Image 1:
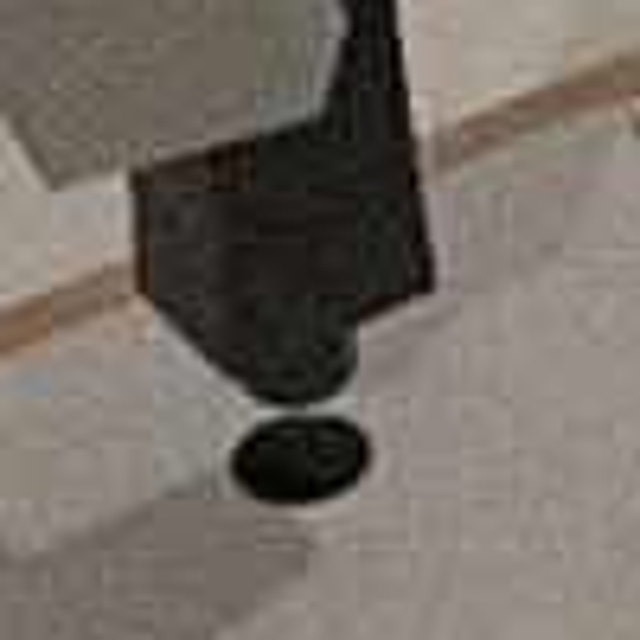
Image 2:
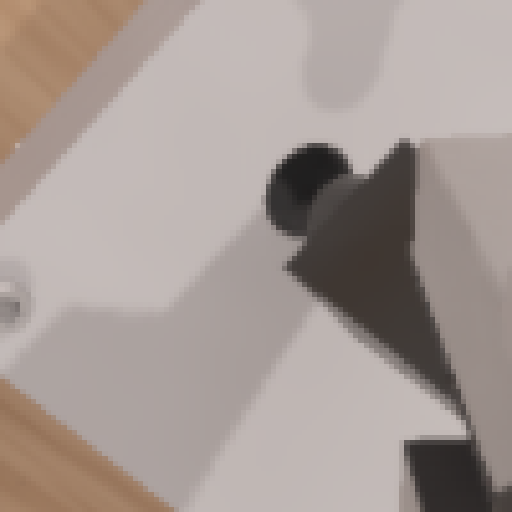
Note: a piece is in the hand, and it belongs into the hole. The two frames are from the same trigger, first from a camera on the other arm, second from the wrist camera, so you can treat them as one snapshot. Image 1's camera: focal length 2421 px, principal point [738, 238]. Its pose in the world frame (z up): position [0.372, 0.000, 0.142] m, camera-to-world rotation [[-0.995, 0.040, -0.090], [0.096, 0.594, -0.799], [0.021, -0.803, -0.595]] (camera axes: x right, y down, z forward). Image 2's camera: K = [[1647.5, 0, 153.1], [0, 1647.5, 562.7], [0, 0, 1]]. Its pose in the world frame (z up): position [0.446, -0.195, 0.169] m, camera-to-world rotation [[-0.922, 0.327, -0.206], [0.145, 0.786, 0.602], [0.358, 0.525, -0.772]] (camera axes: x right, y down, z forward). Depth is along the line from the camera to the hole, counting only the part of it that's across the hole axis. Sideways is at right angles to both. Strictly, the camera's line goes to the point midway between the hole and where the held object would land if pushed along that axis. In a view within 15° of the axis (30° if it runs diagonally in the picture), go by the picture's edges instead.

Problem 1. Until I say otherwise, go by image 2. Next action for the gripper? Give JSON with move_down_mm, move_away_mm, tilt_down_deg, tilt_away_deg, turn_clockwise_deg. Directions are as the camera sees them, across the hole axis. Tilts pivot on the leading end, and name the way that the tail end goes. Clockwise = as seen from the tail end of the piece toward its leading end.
{"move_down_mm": 0.4, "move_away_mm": 0.1, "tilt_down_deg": 0, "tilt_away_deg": 0, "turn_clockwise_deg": 0}
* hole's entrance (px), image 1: [301, 457]
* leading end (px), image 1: [296, 370]
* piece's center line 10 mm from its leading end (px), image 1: [283, 249]
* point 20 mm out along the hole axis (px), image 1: [274, 218]
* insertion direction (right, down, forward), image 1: [-0.02, 0.80, 0.60]
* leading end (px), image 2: [346, 215]
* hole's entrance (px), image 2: [309, 191]
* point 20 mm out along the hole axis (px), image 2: [408, 271]
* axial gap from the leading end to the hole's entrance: 7.3 mm
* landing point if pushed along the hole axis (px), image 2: [312, 187]
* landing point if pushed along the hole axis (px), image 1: [306, 454]
